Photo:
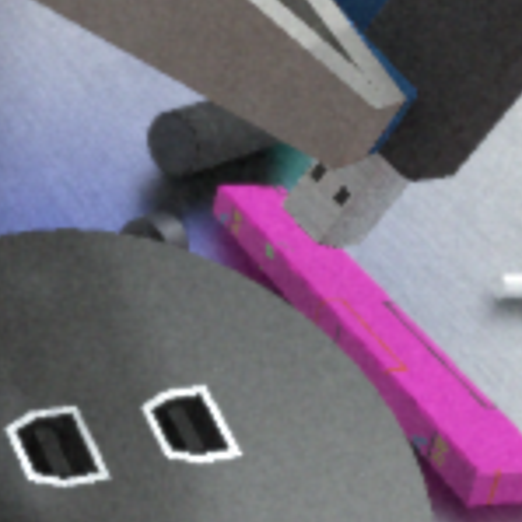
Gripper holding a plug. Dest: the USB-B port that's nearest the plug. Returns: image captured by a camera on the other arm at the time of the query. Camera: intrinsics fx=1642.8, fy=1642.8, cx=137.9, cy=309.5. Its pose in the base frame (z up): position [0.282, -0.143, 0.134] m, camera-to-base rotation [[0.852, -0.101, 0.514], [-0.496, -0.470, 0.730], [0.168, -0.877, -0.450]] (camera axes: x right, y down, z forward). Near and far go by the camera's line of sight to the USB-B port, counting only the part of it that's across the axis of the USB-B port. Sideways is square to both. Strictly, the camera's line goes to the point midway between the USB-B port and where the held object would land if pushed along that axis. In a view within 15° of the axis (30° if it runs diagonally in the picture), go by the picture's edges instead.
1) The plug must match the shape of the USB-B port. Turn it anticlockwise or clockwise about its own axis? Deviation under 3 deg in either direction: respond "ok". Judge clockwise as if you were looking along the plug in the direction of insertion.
clockwise
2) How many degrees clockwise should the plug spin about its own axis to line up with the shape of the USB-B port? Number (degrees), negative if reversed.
16
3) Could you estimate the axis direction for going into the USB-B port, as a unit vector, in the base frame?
[0.00, 0.37, -0.93]
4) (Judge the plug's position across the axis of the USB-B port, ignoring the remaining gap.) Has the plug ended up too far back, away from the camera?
No
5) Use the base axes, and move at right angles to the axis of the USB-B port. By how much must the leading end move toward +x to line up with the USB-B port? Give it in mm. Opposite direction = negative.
0
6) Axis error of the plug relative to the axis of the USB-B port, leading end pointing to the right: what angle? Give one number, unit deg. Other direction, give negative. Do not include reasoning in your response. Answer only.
-7
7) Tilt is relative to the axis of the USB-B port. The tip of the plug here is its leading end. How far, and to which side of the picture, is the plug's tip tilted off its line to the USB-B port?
7° to the left
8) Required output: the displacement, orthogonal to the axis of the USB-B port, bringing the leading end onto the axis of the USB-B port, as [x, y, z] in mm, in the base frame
[0.5, 0.8, 0.3]
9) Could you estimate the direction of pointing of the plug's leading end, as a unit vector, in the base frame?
[-0.26, 0.29, -0.92]
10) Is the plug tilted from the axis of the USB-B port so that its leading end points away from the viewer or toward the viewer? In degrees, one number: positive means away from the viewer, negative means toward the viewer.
-14
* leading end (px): (315, 222)
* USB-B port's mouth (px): (188, 425)
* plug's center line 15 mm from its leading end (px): (403, 112)
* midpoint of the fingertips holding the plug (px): (437, 110)
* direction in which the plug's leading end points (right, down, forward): [-0.52, 0.70, 0.49]
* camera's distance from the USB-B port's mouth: 19.5 cm
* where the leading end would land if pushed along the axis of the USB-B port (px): (188, 431)
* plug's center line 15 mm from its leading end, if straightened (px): (379, 117)
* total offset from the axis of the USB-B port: 1 mm
